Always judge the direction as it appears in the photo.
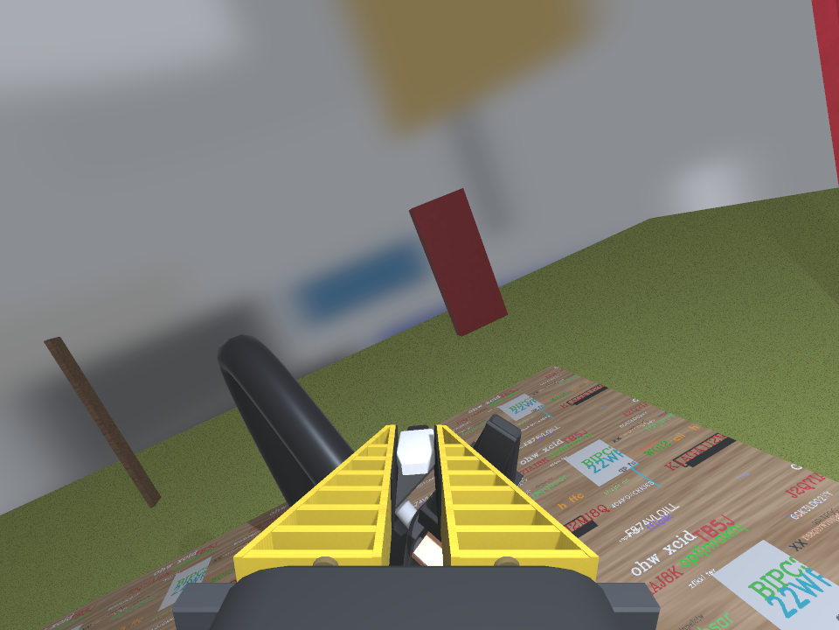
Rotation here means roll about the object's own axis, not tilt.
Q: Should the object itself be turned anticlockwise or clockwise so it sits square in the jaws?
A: clockwise

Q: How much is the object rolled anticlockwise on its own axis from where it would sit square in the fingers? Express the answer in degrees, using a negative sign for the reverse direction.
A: 6.4
